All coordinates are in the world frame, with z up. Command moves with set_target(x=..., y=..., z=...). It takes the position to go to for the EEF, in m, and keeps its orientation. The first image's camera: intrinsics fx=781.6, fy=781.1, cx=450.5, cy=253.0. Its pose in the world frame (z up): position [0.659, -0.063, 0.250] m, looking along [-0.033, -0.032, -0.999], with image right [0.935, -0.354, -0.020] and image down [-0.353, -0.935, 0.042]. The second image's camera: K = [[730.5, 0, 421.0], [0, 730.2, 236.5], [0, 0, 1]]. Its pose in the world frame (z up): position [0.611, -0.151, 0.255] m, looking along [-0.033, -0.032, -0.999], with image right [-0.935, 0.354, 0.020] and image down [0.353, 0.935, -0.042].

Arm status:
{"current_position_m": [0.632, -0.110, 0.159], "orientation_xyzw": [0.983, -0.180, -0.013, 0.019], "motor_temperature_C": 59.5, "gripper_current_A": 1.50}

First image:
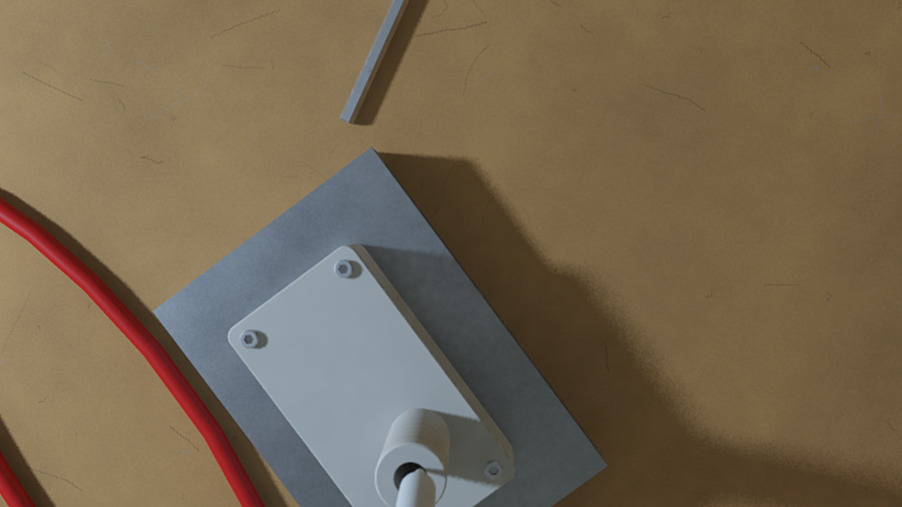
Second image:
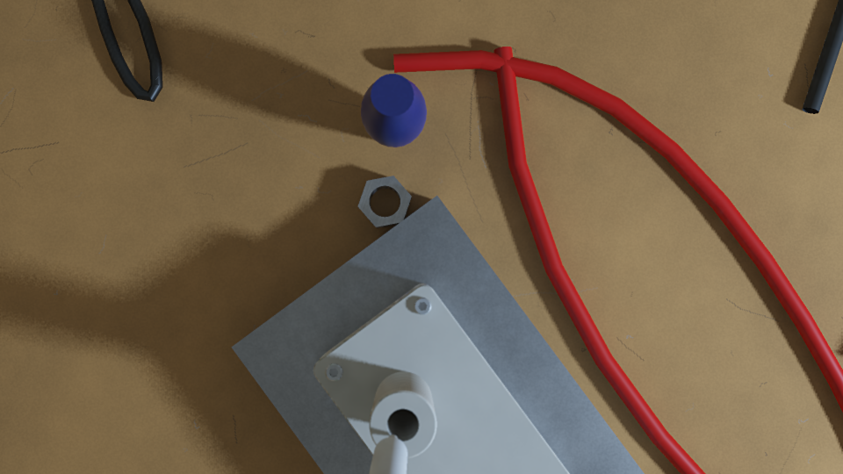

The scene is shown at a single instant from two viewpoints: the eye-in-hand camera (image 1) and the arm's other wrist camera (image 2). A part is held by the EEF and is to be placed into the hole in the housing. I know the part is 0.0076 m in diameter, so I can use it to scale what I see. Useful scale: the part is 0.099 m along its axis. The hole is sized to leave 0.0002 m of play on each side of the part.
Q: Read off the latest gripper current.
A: 1.50 A
